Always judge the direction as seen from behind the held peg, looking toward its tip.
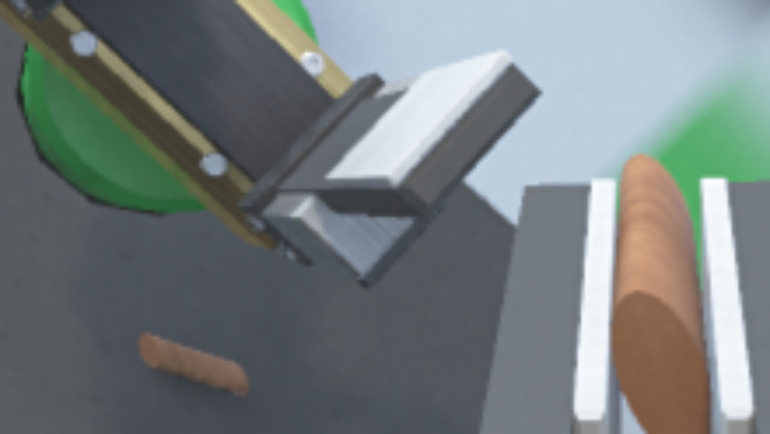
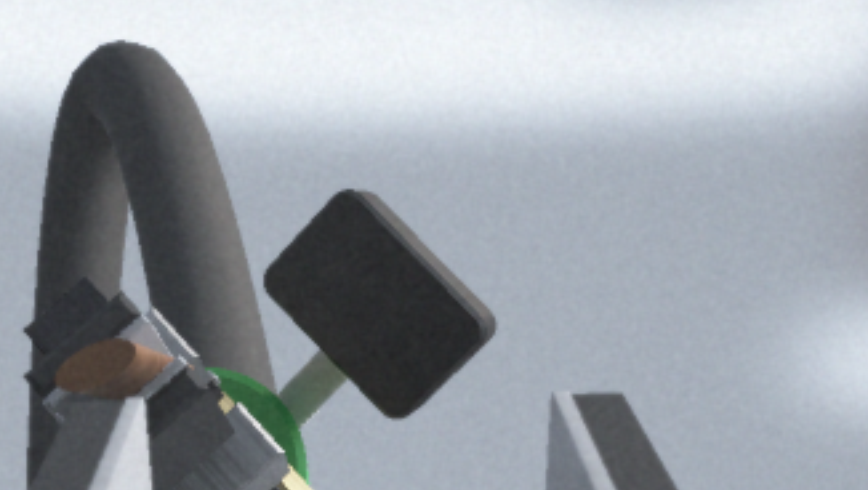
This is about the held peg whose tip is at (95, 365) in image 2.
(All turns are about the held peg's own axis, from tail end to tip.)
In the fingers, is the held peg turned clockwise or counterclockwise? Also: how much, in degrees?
18° counterclockwise
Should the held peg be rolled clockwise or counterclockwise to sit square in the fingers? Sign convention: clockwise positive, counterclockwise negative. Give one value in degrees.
18
